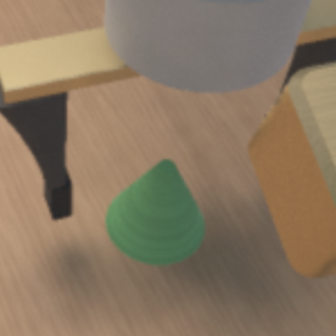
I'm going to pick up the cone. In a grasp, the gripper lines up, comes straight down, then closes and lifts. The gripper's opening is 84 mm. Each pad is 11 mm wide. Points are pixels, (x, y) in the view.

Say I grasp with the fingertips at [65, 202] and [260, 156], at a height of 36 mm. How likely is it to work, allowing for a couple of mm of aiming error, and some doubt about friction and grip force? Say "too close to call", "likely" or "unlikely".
too close to call
